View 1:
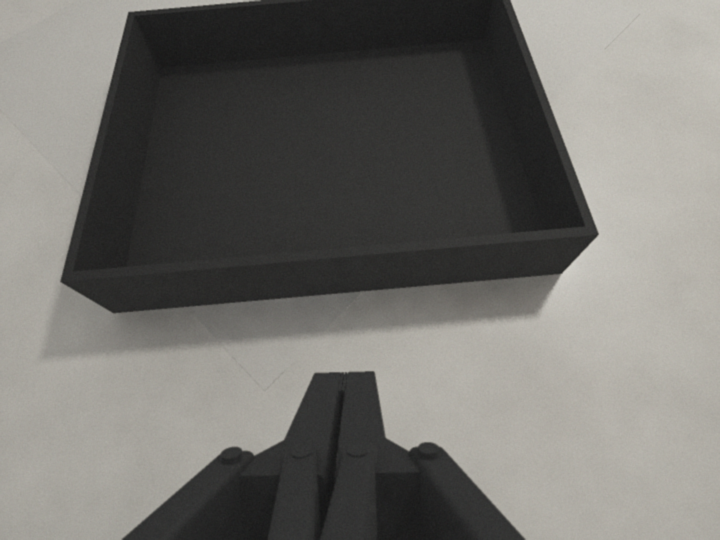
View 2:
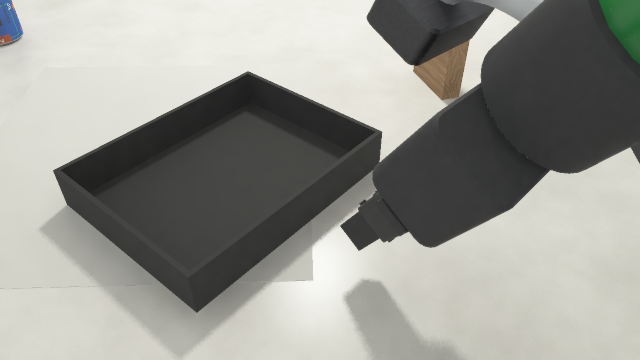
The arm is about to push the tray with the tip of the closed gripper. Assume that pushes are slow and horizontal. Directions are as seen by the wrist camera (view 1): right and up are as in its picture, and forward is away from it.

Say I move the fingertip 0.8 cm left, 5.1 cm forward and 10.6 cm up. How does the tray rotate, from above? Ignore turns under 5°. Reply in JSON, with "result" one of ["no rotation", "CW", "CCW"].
{"result": "no rotation"}

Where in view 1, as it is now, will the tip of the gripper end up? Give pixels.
(332, 138)

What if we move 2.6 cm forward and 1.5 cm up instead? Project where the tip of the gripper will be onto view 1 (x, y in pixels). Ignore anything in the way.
(347, 345)

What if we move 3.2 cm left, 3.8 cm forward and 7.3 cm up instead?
(275, 206)

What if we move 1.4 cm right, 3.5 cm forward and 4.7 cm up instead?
(381, 265)
